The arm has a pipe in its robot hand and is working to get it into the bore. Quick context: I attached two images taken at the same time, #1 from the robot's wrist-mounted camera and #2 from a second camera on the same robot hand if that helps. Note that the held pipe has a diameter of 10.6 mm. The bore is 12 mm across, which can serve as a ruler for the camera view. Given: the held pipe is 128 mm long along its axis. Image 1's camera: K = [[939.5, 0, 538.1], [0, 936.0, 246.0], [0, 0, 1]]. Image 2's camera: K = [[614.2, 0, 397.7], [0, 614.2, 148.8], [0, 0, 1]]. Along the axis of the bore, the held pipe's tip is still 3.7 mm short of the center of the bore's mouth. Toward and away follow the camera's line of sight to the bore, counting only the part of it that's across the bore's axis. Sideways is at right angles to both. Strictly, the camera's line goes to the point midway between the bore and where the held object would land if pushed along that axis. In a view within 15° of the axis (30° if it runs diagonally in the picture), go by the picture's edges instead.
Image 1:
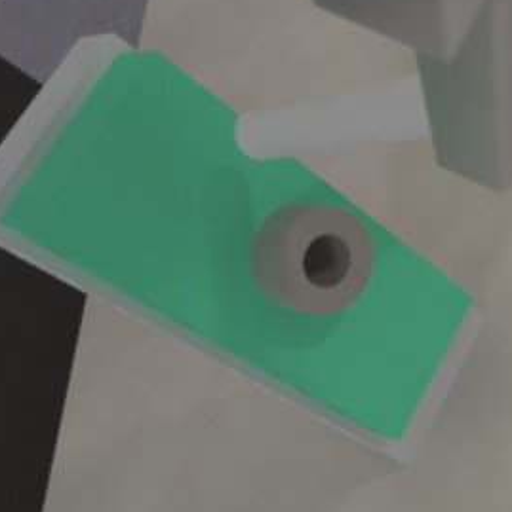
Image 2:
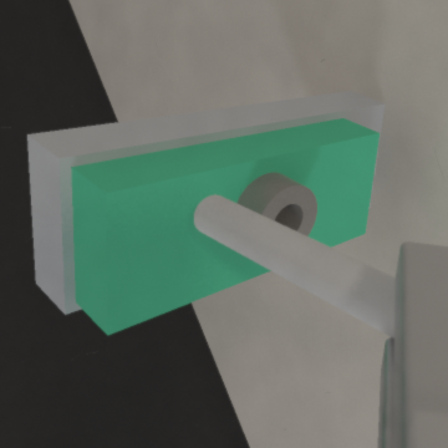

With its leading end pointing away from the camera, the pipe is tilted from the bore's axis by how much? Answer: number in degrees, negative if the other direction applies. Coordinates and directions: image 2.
6
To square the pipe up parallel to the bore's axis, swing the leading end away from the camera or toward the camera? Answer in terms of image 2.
toward
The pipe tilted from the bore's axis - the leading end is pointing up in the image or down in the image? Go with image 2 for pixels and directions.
down
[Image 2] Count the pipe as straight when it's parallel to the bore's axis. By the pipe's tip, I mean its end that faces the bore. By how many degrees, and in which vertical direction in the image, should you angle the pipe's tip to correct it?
4° up
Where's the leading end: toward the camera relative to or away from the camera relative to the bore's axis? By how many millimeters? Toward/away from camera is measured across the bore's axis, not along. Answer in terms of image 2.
toward, 31.6 mm
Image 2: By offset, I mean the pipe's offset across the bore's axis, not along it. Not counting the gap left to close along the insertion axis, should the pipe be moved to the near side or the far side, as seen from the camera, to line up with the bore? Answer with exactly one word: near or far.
far
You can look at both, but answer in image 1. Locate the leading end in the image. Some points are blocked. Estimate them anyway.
[259, 133]
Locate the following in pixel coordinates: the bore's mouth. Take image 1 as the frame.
[327, 261]
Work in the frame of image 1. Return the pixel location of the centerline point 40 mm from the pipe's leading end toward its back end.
[382, 112]
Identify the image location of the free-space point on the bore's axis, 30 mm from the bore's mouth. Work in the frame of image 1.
[409, 279]
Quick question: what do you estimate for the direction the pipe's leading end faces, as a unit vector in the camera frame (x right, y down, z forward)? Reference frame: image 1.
[-0.73, 0.01, 0.69]
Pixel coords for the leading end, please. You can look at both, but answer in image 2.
[211, 214]
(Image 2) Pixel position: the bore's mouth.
[288, 221]
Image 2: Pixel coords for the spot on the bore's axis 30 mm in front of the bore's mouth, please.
[357, 262]
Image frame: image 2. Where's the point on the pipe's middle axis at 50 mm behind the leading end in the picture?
[342, 280]
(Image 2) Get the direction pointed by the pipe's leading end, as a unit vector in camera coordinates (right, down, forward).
[-0.75, -0.21, 0.63]
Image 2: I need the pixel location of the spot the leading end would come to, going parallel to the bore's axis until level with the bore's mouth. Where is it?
[203, 209]
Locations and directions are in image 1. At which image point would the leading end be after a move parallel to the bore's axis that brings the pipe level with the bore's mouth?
[250, 133]
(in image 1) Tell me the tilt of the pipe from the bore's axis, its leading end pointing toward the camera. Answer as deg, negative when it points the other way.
1
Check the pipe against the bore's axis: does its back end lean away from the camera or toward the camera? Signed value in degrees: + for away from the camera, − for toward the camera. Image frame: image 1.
1
